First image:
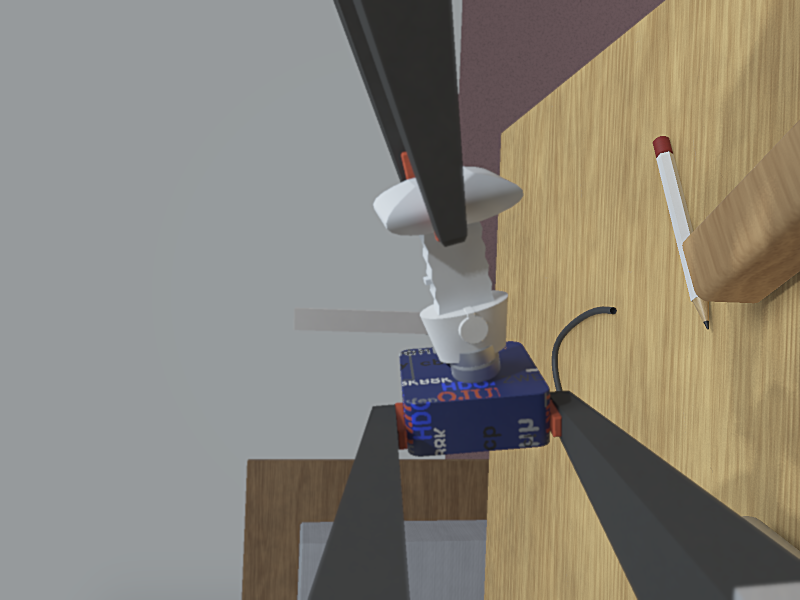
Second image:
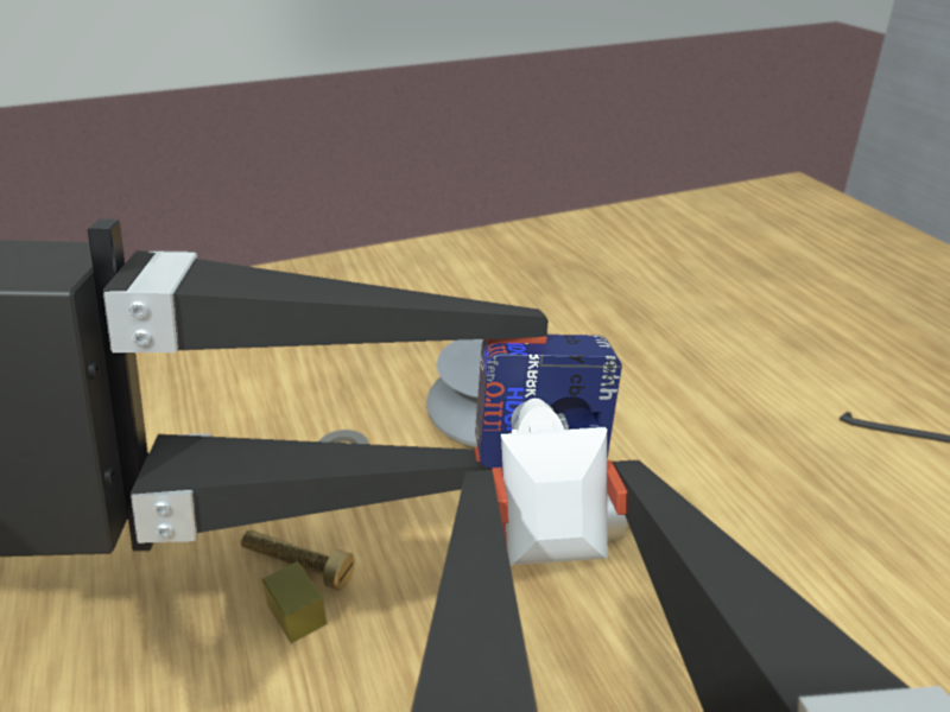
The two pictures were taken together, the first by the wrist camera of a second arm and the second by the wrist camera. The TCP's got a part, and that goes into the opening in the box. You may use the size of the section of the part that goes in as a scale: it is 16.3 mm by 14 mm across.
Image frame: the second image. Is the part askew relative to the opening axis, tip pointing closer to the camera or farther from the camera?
Farther
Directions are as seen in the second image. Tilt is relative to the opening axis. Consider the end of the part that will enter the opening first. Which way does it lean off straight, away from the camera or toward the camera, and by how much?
Away from the camera, 9°
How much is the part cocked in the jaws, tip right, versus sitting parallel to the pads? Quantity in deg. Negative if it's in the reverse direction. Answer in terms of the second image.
0
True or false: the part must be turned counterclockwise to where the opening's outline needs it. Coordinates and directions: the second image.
False
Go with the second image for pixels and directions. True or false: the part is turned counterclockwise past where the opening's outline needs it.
True
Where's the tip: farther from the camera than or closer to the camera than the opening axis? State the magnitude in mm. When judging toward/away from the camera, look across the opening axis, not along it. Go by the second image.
4.7 mm closer
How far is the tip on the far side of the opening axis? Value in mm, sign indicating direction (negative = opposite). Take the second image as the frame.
-4.7
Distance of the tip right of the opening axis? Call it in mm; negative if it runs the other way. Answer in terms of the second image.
-10.4
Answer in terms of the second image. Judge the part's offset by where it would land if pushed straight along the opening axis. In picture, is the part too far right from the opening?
No
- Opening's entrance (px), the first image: (471, 360)
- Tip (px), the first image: (476, 371)
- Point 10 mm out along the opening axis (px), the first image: (470, 329)
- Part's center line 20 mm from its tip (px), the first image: (464, 308)
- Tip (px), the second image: (533, 420)
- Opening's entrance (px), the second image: (568, 419)
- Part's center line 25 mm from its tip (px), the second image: (543, 454)
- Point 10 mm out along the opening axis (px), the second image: (575, 436)
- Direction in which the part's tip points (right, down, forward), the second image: [-0.04, -0.28, 0.96]
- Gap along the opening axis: 1.2 mm
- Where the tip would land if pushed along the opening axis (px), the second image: (532, 419)
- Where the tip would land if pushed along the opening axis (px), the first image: (476, 375)
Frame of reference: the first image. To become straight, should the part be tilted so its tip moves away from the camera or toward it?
It should be tilted so its tip moves toward the camera.
